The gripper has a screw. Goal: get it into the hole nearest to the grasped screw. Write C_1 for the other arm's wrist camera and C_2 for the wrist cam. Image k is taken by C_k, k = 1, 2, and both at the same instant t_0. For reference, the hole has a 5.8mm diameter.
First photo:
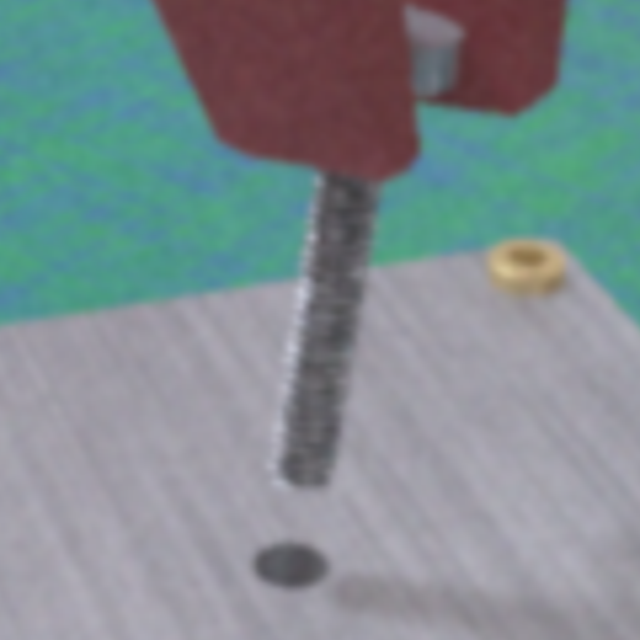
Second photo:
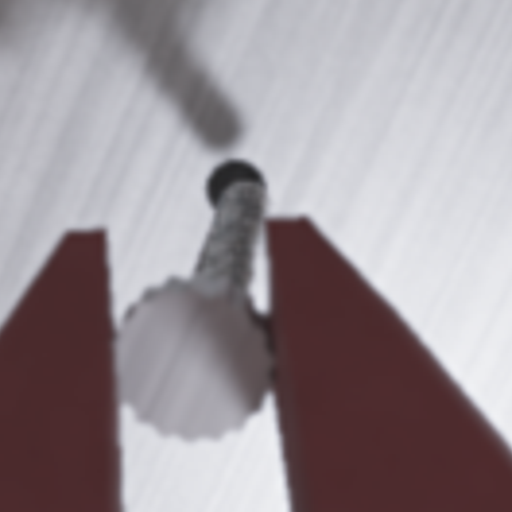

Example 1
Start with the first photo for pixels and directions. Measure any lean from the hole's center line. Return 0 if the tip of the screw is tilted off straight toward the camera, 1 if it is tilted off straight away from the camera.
0
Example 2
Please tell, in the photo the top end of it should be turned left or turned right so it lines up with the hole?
left
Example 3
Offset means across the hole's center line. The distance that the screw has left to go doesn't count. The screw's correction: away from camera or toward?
Away from the camera.
